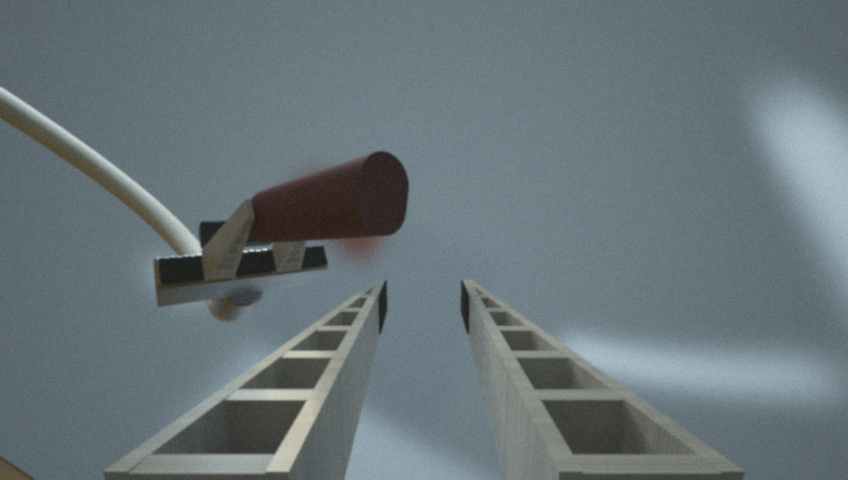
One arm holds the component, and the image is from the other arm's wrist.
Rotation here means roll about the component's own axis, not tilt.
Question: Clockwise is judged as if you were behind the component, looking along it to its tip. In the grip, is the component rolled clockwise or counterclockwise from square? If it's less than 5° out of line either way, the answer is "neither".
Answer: counterclockwise
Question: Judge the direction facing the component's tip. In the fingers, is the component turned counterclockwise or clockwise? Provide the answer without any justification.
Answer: clockwise
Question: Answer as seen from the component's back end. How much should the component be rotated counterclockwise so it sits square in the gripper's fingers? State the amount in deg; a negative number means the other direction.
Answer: -13
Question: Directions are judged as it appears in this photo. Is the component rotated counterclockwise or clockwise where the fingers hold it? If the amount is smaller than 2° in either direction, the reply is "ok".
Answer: clockwise
